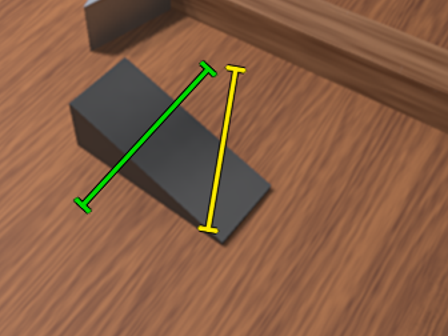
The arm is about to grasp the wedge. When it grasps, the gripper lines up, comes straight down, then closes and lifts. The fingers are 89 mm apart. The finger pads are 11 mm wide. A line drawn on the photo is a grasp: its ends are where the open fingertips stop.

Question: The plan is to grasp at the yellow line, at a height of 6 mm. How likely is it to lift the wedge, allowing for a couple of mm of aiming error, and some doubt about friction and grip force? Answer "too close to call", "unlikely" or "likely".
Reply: unlikely
